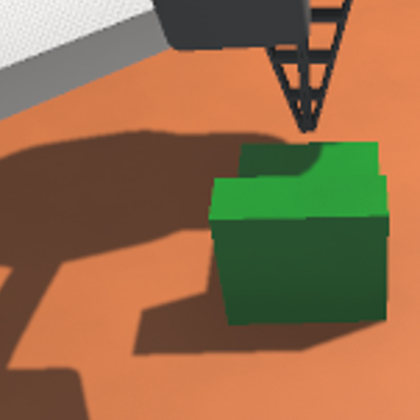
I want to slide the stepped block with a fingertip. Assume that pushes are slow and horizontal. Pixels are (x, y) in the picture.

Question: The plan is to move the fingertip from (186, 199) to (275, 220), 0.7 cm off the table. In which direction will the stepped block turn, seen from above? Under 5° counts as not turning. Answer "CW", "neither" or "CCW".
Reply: CW

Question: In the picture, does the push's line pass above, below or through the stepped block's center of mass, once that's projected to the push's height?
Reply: Above it

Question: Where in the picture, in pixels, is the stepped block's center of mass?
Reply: (306, 229)

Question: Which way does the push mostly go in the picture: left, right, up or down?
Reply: right
